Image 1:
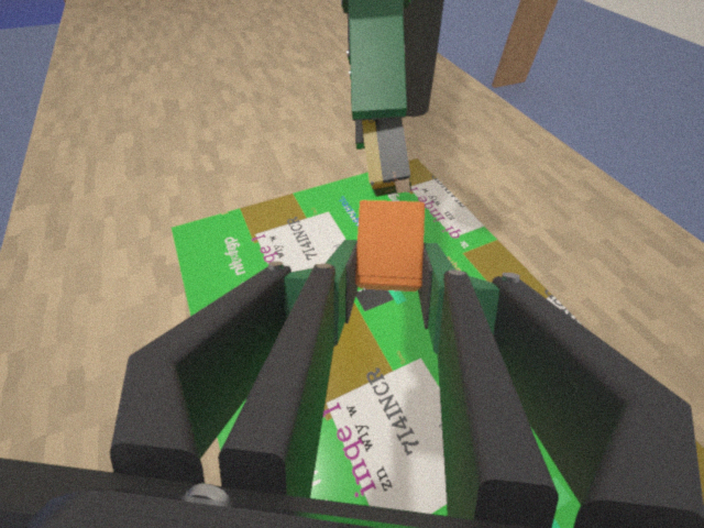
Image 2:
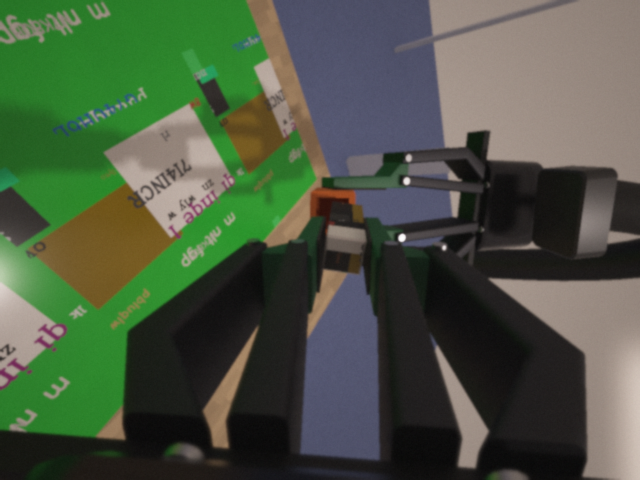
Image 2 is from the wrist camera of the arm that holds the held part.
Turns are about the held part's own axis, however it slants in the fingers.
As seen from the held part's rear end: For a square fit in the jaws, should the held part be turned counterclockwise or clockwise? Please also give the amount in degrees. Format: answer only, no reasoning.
counterclockwise, 7°
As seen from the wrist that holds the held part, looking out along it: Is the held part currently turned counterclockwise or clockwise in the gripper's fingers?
clockwise
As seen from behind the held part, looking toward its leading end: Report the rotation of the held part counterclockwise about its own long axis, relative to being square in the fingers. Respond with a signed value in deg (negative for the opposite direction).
-7
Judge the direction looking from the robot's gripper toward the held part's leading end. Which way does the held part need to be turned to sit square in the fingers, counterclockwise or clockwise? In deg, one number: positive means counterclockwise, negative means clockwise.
7
